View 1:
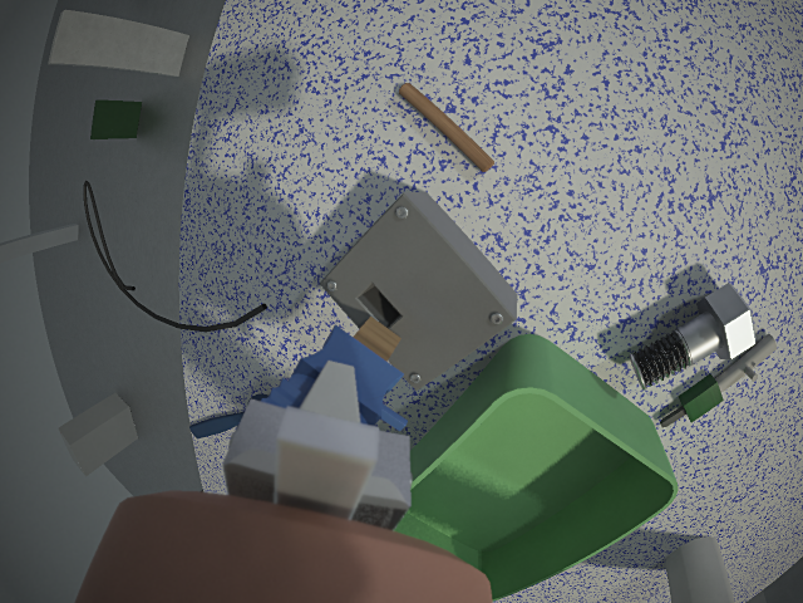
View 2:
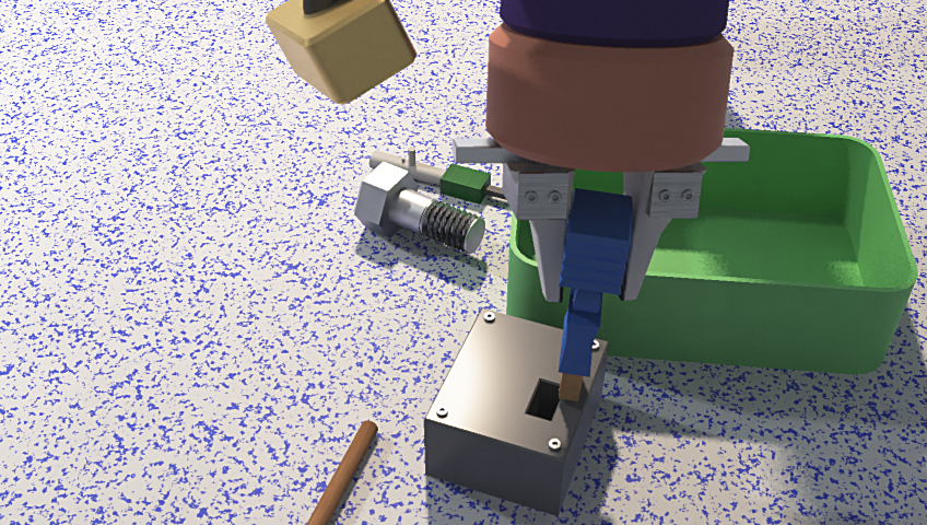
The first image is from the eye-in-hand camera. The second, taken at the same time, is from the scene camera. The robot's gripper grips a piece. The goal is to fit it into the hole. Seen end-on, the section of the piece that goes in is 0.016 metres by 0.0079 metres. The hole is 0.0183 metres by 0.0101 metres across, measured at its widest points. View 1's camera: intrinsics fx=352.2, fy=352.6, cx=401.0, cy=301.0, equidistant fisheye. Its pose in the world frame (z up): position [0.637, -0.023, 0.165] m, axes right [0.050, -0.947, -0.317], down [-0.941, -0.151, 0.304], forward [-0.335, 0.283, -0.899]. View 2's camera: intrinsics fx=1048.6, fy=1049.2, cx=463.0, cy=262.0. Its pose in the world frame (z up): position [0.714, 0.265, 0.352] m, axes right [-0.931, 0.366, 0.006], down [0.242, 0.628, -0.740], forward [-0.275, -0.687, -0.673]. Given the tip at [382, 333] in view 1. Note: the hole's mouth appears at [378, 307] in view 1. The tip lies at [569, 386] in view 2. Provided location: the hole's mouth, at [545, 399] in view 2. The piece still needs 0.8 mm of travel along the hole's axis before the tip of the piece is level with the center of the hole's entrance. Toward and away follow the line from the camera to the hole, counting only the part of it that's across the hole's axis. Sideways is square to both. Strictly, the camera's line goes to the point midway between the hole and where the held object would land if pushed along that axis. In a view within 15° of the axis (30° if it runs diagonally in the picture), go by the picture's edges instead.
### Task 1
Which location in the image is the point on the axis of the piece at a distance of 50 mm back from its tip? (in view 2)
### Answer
[587, 290]
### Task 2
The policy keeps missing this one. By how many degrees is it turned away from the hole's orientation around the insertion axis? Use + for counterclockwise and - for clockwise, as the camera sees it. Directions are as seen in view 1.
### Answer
11.6°
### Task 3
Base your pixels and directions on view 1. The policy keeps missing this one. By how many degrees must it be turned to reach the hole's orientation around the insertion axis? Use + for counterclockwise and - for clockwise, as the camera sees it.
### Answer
-11.6°
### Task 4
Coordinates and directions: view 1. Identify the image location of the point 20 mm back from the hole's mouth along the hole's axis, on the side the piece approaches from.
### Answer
[358, 324]
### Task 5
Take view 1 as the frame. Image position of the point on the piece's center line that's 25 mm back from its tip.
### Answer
[359, 363]
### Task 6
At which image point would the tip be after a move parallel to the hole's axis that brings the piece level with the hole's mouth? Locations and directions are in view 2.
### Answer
[569, 387]
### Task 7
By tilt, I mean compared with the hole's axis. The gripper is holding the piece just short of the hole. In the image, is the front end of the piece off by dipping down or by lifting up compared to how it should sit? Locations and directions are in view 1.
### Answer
up
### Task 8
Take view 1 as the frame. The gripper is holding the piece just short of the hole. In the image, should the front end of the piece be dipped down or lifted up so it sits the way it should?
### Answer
down
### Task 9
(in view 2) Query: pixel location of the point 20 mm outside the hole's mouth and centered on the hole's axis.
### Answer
[549, 365]
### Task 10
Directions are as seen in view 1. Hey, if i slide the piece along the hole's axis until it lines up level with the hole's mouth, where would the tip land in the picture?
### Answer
[382, 332]
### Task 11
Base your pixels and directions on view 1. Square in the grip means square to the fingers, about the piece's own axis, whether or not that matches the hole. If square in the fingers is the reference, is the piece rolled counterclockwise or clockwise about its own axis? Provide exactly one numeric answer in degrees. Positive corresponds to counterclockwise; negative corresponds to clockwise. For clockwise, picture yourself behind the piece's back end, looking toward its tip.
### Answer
-15.1
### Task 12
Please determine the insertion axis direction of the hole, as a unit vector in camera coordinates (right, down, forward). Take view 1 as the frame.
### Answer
[0.32, -0.30, 0.90]
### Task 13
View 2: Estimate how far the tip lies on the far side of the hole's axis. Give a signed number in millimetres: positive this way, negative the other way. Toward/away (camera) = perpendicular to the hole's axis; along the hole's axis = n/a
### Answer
8
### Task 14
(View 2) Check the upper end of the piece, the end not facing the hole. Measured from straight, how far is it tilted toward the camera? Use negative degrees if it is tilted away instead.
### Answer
-3.7°
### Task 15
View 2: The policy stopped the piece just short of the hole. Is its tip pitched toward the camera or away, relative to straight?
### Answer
Its tip is pitched toward the camera.
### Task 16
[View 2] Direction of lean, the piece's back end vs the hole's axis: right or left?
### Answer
Right
